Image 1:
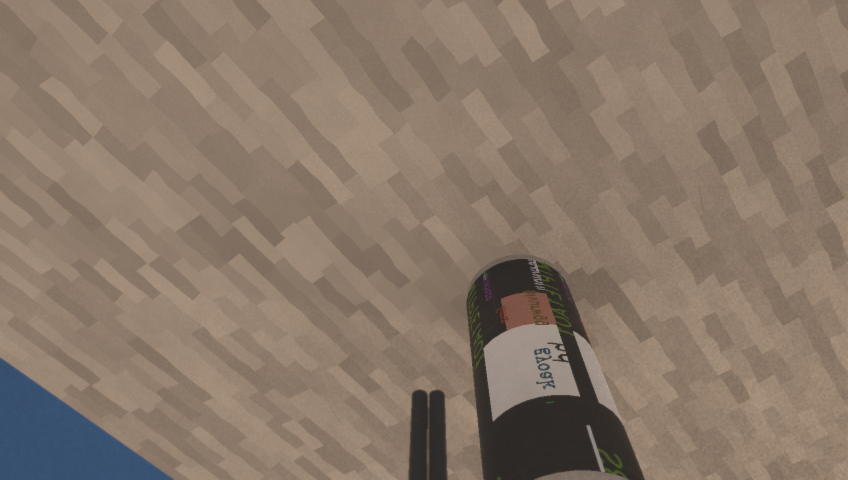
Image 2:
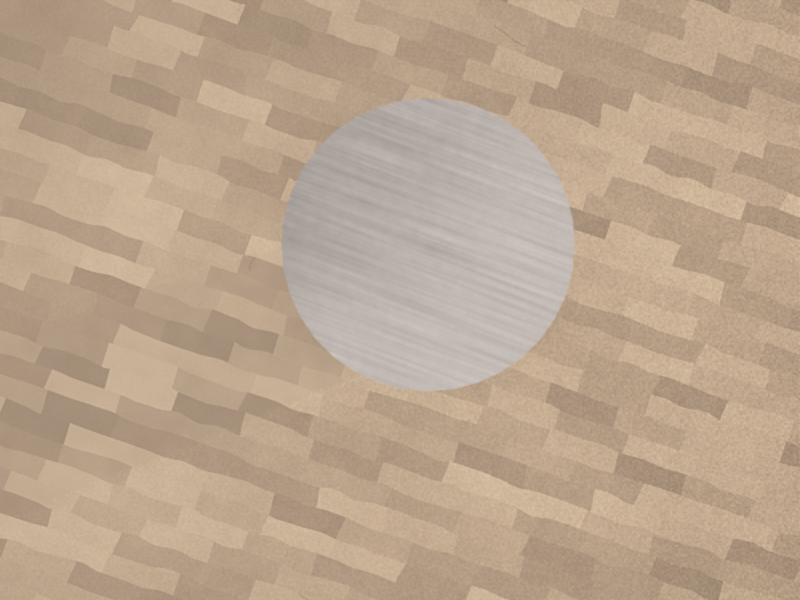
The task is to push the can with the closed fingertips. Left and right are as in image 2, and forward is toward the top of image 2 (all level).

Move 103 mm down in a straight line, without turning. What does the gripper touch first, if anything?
Nothing
